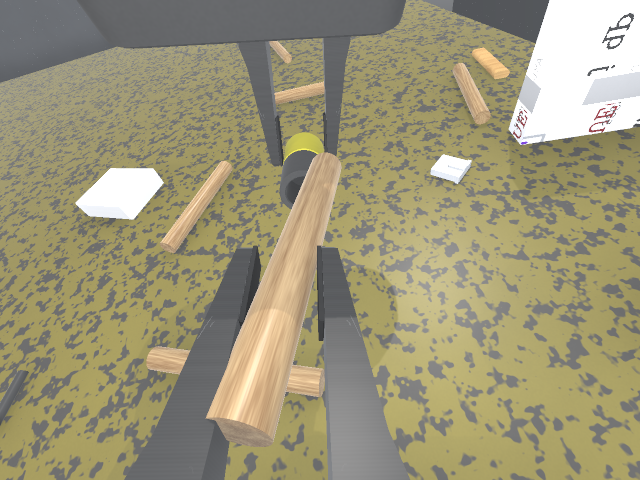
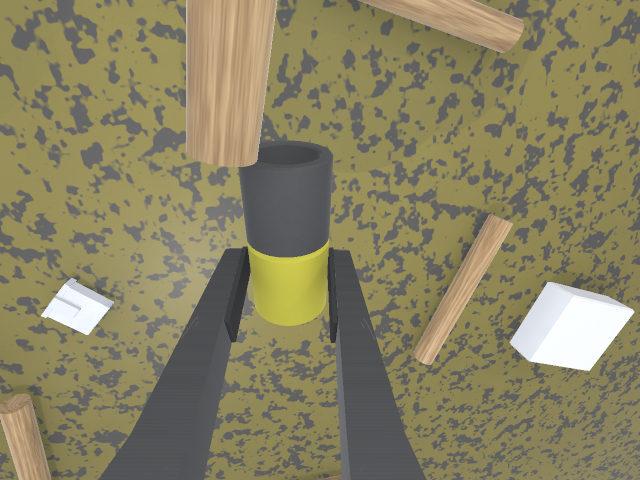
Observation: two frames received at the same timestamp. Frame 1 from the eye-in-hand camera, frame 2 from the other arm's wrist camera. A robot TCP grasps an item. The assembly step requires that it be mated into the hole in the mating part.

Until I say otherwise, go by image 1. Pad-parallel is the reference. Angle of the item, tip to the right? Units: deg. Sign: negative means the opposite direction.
+11

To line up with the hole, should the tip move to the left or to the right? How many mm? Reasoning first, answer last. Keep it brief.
Tip at (326, 166), hole at (303, 193)
Gap along the axis ≈ 3.1 mm
Pushed straight in, it lands at (325, 162)
Its miss has a component of 23.0 px to the right
Scale that way ≈ 2.72 px/mm
Offset = 23.0 / 2.72 = 8.5 mm
Final answer: 8.5 mm left

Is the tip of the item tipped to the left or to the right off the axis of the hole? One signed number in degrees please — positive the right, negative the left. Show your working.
Tip at (326, 166)
50 mm back along its center line: (291, 270)
If it were straight, that would be at (337, 269)
The difference has a component of 45.6 px to the left
At about 4.53 px/mm, that's 45.6 / 4.53 = 10.1 mm
Its rear end leans asin(10.1 / 50) = 12° that way, so its tip points to the right
Final answer: +12

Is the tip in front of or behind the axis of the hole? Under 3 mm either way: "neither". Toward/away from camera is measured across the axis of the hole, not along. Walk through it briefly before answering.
Image 1: tip at (326, 166), hole at (303, 193)
Image 2: tip at (222, 153), hole at (285, 152)
Let g be the gap along the axis, d the offset away from image 1's camera, and s the offset to the right in image 1
s ≈ 8.4 mm
In image 1 it looks -9.2 mm out along the axis: 0.51 g + 0.86 d - 0.06 s = -9.2
In image 2 it looks -0.1 mm out along the axis: 0.96 g + 0.28 d + 0.03 s = -0.1
Solving: g = 3.1 mm, d = -12.0 mm
Final answer: in front
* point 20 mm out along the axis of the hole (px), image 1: (303, 224)
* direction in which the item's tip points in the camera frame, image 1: [0.18, -0.64, 0.75]
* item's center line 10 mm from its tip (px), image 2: (227, 83)
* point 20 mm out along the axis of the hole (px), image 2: (281, 27)
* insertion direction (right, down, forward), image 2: [-0.02, 0.85, 0.53]
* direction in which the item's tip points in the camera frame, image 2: [-0.22, 0.83, 0.51]
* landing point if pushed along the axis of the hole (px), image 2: (225, 173)
